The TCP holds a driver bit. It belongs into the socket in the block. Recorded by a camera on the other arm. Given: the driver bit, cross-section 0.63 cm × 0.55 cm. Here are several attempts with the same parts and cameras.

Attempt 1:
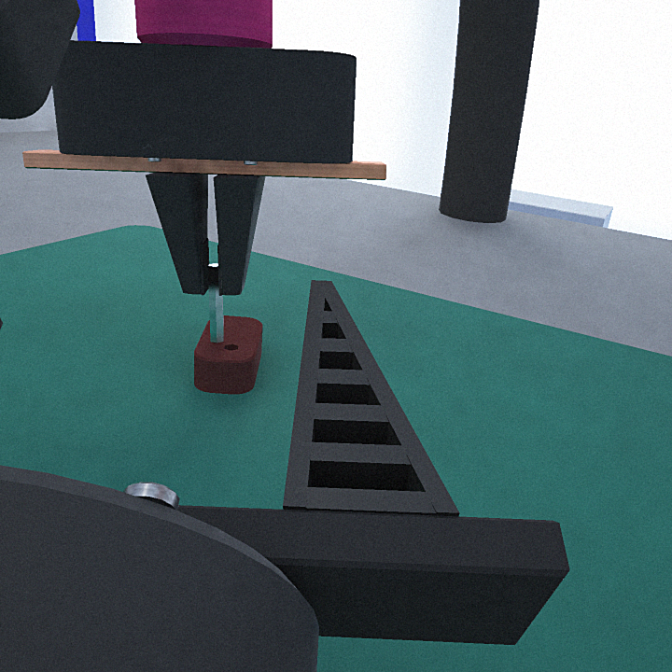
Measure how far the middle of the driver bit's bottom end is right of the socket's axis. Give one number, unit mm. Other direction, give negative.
-5.9

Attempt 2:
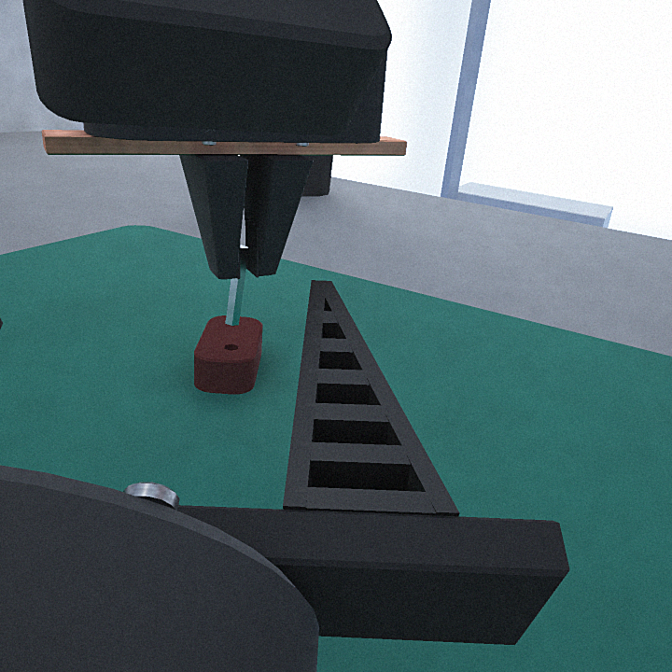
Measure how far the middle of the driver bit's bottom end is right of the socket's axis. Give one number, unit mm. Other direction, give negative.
0.0

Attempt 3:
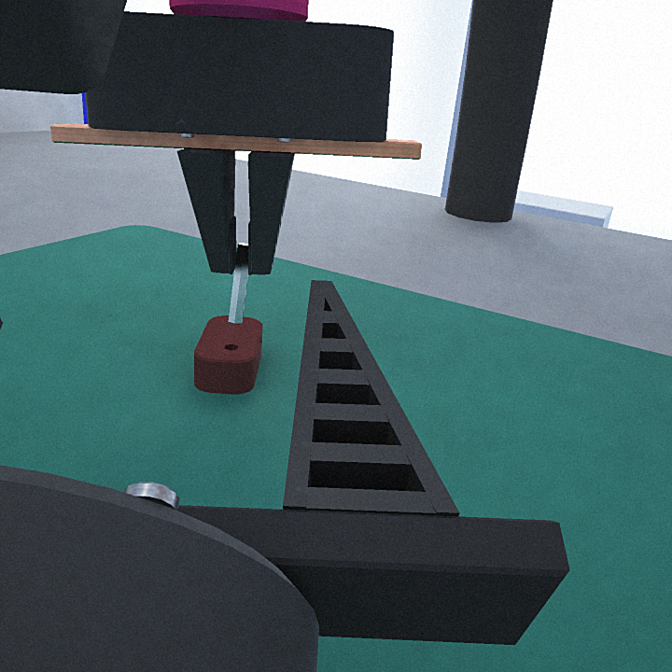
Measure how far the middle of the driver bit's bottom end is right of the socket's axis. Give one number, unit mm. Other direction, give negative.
+1.3

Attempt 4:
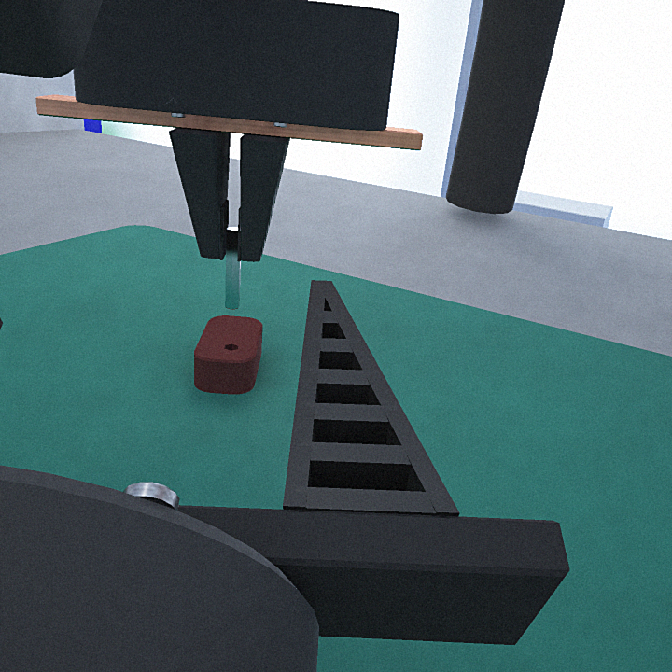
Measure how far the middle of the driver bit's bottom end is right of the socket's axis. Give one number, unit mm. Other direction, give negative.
0.0

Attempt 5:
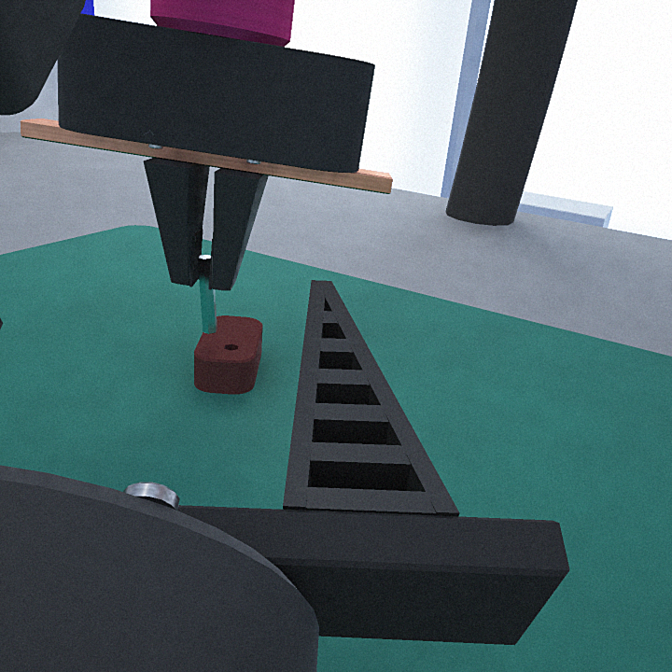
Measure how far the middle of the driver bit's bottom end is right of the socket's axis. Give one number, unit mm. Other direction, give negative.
-8.9

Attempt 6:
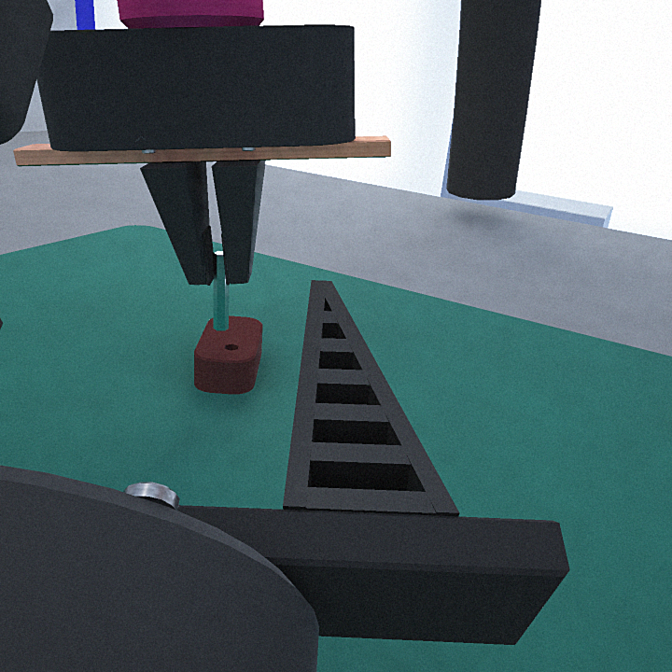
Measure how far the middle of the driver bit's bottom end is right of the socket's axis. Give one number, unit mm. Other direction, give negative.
-4.4

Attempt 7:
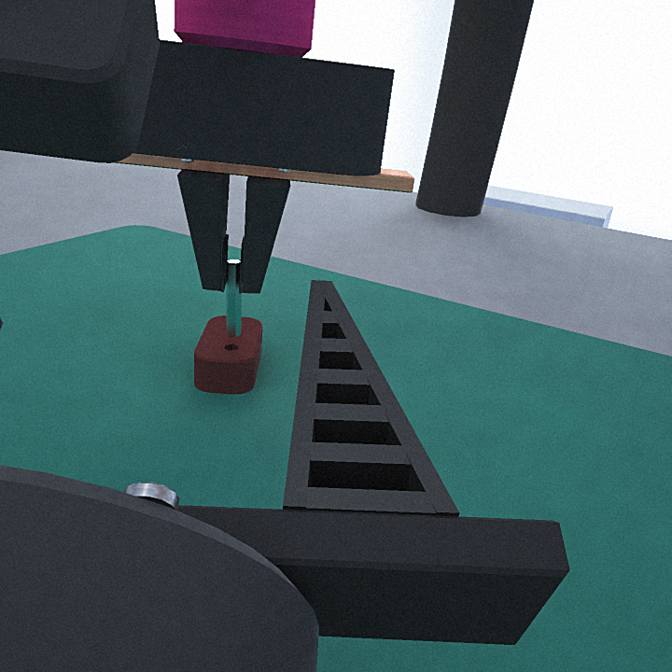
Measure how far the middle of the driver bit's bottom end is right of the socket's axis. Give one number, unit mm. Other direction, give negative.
+0.9

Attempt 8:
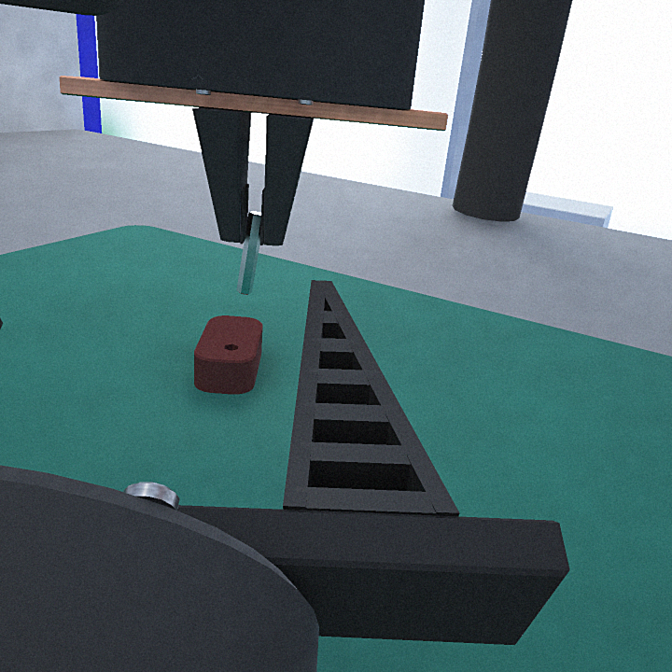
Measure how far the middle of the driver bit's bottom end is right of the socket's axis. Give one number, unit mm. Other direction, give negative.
+4.6
